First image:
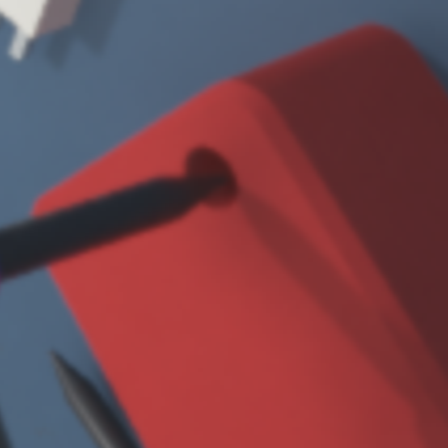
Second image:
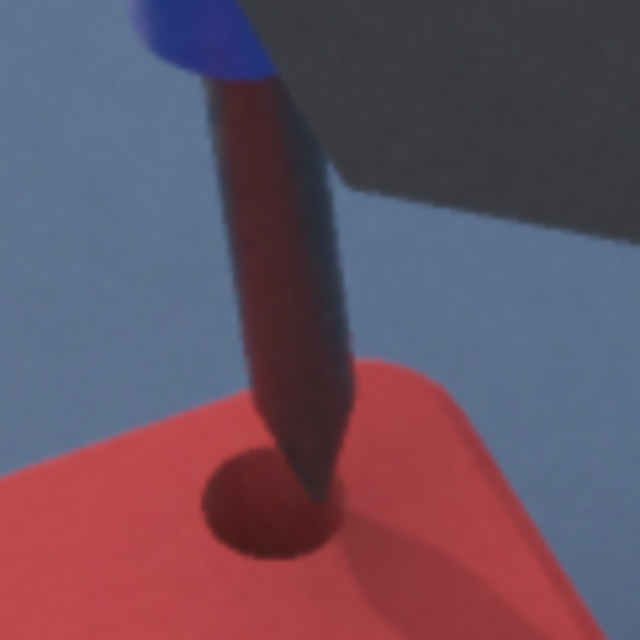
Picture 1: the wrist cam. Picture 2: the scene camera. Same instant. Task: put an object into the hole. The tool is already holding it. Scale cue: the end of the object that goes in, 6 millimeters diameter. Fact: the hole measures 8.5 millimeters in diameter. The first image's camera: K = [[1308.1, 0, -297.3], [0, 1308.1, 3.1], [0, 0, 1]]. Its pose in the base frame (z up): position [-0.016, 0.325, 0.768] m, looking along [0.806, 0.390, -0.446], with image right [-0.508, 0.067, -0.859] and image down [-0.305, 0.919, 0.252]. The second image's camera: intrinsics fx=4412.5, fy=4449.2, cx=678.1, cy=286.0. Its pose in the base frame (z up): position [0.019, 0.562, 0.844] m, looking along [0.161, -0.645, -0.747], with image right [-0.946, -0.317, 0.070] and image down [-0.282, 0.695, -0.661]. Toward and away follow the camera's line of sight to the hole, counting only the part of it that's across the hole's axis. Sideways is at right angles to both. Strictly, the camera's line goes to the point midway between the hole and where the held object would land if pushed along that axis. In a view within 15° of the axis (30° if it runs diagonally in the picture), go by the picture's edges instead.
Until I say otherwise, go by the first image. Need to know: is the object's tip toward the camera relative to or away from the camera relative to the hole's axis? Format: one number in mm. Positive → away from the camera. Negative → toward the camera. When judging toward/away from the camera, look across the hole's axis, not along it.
-2.4

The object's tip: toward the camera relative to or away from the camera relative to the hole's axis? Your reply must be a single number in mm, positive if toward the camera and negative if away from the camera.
2.4

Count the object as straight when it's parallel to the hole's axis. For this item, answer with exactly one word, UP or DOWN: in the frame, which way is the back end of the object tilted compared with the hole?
UP

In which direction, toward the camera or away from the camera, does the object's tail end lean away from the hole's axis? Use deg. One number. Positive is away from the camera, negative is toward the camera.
4.6
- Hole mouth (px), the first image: (210, 178)
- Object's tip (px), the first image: (224, 179)
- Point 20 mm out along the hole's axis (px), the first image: (95, 229)
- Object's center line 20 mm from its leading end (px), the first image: (96, 222)
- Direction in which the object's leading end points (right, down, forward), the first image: [0.91, -0.21, 0.35]
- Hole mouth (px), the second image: (275, 502)
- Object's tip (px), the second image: (319, 498)
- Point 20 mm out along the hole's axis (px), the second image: (275, 270)
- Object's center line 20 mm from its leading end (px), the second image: (284, 255)
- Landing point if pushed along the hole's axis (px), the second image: (319, 500)
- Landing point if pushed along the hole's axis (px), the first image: (226, 178)
